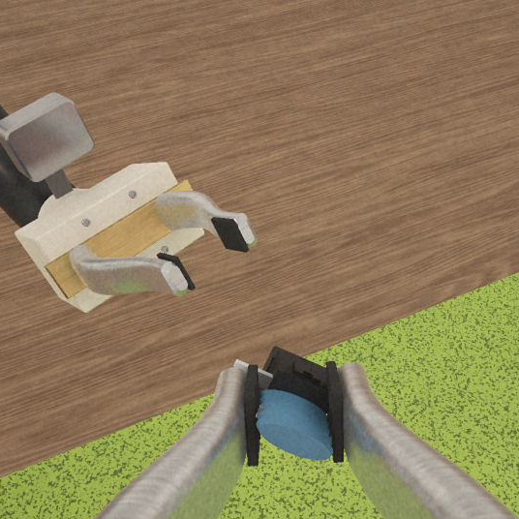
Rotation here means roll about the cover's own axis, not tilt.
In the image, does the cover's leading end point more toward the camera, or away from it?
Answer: away

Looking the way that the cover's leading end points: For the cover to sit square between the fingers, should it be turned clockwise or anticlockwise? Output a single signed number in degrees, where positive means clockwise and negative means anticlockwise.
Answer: -27
